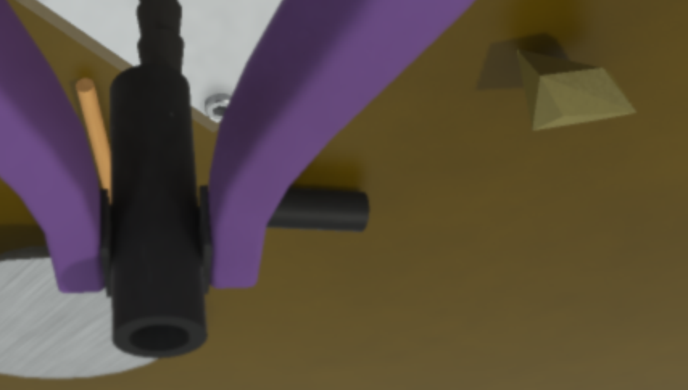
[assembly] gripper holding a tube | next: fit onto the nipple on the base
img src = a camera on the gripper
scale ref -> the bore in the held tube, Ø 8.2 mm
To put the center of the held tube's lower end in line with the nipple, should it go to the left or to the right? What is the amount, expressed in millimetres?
2.0 mm right
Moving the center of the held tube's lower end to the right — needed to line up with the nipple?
yes
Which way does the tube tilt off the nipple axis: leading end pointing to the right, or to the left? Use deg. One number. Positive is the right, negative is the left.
0
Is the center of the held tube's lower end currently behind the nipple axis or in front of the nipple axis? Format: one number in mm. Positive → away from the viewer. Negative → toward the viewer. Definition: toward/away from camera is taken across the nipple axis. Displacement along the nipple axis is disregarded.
-1.1
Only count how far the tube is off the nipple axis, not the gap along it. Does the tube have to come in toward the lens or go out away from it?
out
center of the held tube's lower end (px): (149, 89)
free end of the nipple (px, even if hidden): (162, 79)
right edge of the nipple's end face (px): (181, 78)
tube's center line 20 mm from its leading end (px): (153, 194)
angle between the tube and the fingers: 89 degrees
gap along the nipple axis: 3.0 mm
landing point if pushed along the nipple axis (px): (149, 75)
